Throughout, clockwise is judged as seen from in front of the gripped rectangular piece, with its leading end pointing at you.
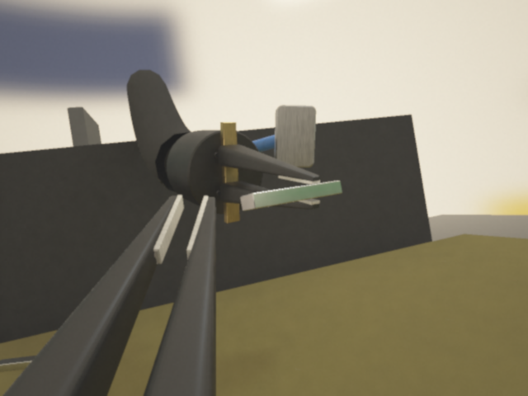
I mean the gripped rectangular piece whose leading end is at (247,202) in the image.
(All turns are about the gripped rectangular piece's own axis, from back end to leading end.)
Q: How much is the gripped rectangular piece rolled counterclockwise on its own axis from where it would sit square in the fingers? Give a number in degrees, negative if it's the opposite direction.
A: 17
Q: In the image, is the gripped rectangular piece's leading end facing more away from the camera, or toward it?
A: Toward
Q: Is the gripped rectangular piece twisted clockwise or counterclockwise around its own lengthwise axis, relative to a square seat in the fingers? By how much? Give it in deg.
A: 17 degrees counterclockwise
